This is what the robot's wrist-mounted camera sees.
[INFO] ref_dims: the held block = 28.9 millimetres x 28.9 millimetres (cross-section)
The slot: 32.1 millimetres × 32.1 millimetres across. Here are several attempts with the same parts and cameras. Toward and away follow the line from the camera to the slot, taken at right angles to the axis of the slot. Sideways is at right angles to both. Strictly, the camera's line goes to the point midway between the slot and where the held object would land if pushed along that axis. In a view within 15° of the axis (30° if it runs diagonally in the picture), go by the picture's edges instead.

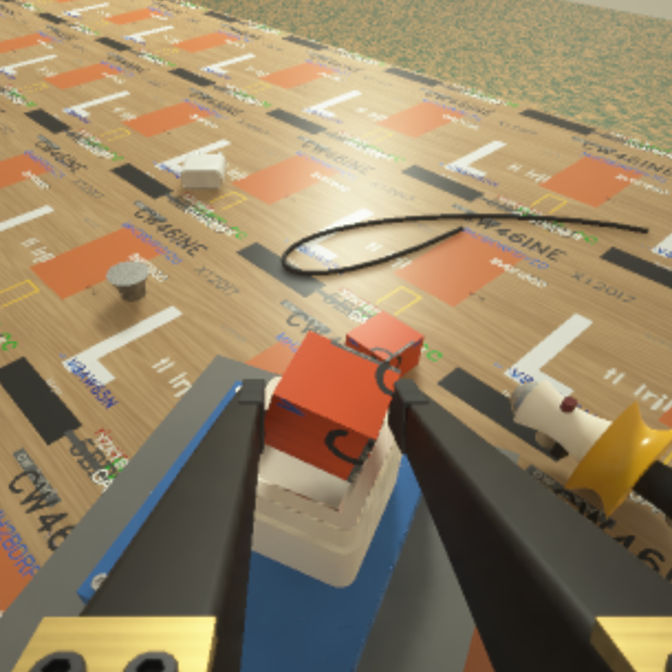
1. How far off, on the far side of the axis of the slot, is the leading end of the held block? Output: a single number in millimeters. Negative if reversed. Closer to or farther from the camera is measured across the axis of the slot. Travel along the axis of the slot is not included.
2
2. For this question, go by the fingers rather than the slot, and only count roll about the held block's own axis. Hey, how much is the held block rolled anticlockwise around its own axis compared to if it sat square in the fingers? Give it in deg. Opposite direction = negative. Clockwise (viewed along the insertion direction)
-21
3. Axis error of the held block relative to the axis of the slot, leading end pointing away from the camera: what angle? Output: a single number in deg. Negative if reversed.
0
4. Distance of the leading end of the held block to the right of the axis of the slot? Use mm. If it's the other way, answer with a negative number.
3
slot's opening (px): (308, 443)

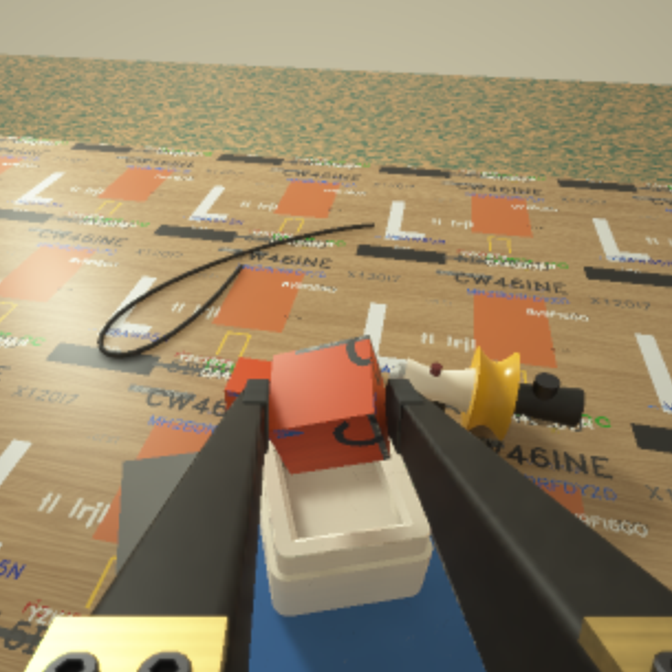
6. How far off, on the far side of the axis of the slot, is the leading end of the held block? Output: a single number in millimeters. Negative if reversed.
6
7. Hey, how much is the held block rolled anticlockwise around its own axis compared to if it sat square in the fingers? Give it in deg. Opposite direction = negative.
-3
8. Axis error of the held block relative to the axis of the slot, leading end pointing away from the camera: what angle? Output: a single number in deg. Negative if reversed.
7
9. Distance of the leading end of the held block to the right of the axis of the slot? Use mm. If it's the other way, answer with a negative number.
-1
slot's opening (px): (338, 484)

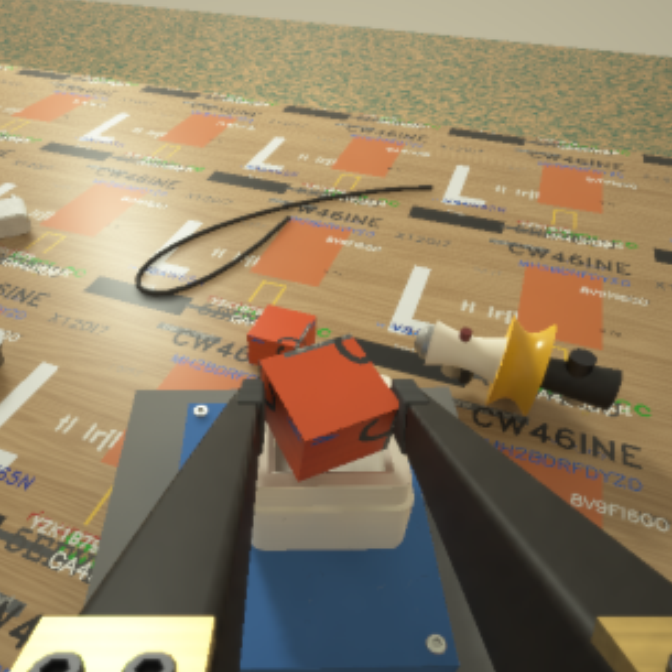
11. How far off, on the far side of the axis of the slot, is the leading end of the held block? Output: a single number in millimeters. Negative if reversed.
-4
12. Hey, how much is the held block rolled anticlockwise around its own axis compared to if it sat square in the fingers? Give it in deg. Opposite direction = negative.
25
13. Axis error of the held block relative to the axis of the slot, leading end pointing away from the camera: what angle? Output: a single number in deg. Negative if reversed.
6
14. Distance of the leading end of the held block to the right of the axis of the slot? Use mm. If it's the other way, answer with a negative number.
-2
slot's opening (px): (327, 425)

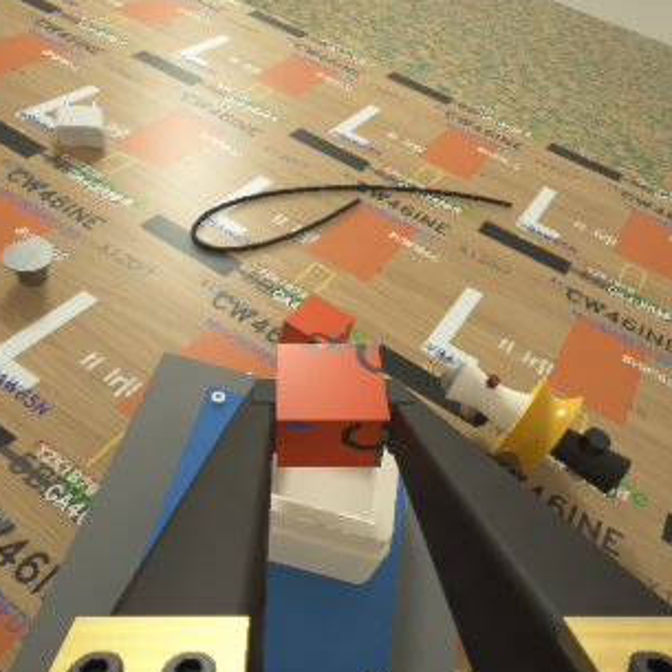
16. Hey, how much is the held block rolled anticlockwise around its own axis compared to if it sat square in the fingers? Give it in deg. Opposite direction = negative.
0
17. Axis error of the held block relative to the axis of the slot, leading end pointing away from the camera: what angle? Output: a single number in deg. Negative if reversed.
-3
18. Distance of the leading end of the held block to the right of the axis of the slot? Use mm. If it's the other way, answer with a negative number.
-4
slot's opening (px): (329, 459)

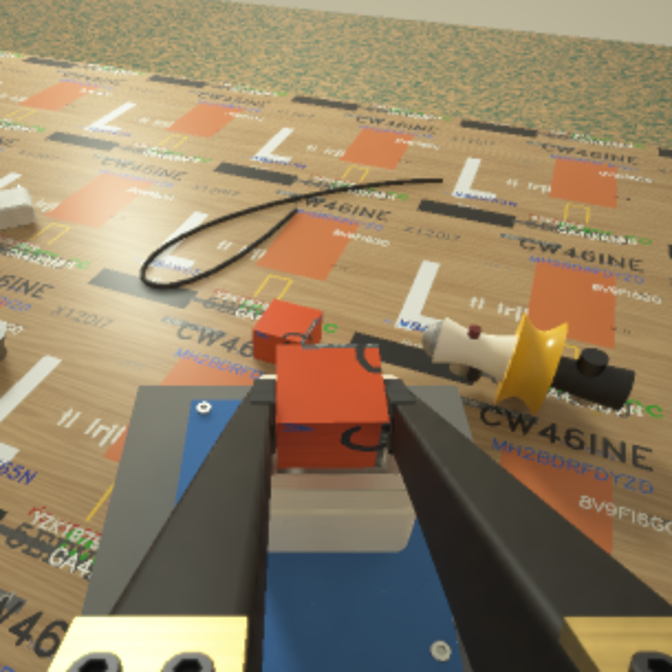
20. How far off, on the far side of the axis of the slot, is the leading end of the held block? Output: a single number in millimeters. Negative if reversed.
-2
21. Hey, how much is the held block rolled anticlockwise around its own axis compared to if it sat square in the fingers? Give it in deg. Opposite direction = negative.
0
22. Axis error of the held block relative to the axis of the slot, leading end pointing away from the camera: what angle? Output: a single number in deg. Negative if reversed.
2
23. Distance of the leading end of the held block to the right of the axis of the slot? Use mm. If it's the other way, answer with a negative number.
-1
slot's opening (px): (331, 426)

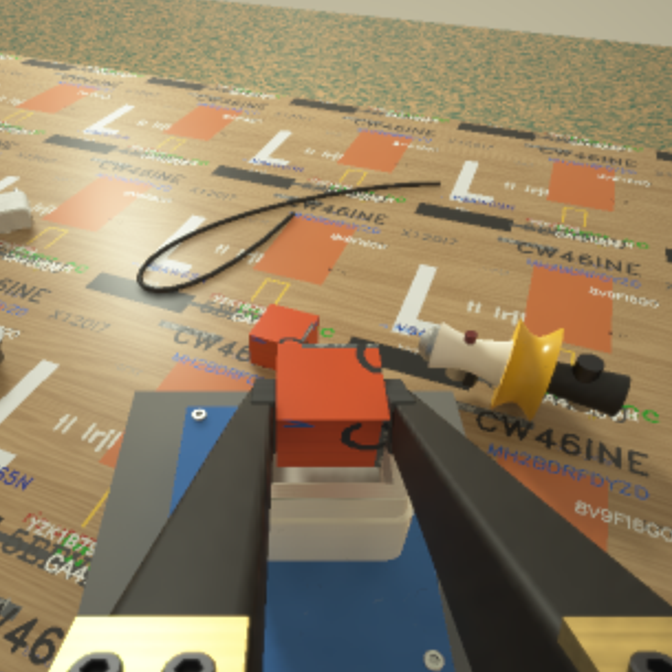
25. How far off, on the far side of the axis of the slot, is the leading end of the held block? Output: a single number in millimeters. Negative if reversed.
0
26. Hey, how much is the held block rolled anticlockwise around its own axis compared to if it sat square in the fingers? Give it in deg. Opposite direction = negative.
0
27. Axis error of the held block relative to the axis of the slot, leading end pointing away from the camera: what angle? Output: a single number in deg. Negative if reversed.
0
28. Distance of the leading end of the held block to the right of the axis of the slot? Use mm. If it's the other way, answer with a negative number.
0
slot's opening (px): (325, 434)
